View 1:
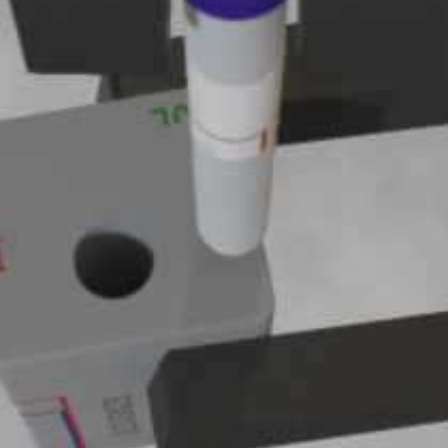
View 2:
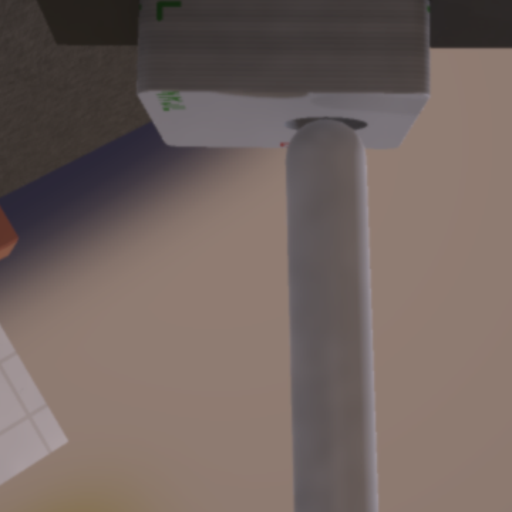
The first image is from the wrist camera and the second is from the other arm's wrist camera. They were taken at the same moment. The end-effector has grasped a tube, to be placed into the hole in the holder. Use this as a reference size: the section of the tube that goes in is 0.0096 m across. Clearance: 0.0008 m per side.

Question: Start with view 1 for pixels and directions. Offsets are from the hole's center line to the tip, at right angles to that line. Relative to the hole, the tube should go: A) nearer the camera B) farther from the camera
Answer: A
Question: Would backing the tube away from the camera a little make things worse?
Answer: Yes
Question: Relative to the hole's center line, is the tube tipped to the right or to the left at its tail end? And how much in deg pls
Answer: 0°
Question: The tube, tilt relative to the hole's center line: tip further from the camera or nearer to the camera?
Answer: Further
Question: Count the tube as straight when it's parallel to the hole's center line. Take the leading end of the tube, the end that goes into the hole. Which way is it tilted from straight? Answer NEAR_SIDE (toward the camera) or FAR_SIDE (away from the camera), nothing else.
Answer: FAR_SIDE
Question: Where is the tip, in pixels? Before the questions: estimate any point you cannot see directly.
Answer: [232, 228]
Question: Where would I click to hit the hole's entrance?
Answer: [113, 259]
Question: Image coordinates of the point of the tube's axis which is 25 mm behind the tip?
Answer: [233, 177]
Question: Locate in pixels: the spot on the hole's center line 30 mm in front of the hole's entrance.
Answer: [99, 193]
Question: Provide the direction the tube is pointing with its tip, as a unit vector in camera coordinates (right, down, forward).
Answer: [0.08, 0.28, 0.96]
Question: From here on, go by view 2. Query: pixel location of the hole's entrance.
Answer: [325, 124]
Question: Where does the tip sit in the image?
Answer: [324, 120]
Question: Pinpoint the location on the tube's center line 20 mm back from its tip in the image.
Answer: [329, 288]
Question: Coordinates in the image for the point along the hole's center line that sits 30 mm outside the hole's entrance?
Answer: [323, 352]
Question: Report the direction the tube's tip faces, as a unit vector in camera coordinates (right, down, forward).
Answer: [-0.01, -0.99, 0.16]
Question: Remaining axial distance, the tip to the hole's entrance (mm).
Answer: 2.6 mm
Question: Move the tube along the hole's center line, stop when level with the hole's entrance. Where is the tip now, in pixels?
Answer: [324, 99]
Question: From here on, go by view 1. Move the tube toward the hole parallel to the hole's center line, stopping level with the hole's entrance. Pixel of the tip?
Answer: [232, 233]
